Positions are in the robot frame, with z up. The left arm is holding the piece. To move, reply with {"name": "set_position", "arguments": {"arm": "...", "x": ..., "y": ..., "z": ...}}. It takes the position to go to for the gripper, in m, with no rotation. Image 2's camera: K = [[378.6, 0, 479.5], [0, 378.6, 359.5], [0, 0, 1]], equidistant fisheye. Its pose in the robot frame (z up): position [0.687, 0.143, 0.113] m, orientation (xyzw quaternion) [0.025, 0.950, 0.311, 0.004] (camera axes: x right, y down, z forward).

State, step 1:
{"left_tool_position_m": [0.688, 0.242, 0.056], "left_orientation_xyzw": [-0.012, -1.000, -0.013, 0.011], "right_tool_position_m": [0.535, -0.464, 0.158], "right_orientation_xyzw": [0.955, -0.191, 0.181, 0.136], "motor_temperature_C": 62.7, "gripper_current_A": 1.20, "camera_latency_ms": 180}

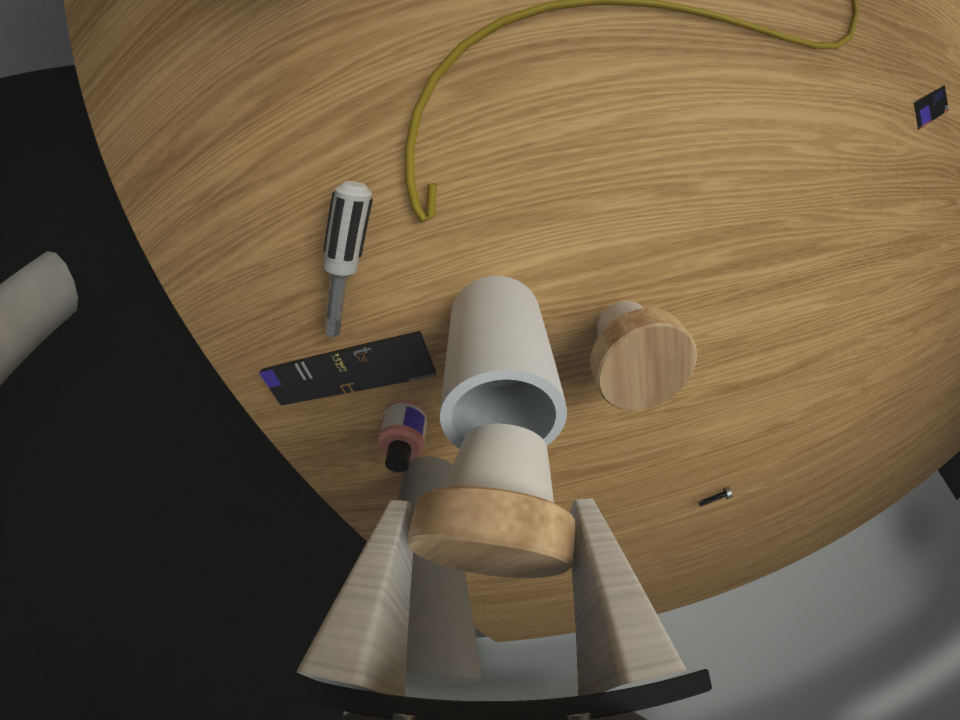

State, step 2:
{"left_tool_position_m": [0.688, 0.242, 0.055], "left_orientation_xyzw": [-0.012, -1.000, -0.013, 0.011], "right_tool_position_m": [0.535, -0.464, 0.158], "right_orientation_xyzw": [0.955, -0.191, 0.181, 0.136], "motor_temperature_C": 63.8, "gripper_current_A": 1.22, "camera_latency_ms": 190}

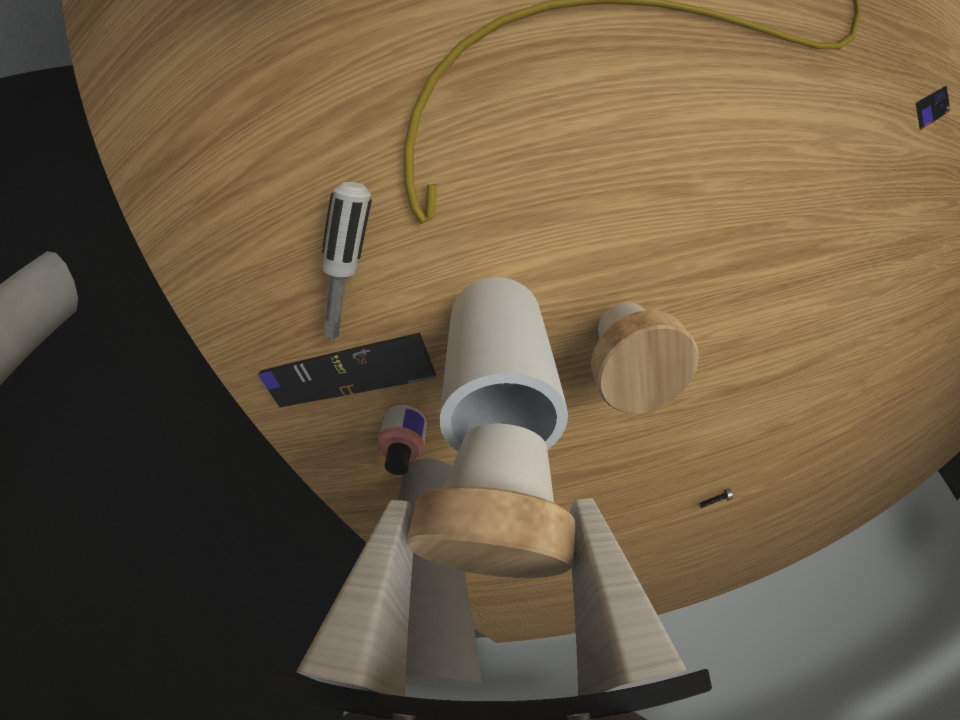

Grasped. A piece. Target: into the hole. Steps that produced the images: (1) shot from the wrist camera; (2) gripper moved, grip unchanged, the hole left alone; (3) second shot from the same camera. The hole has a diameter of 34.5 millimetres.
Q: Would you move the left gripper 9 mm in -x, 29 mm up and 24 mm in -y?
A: {"name": "set_position", "arguments": {"arm": "left", "x": 0.679, "y": 0.218, "z": 0.084}}
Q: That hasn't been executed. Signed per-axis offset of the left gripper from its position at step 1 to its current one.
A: [0.000, 0.000, -0.001]
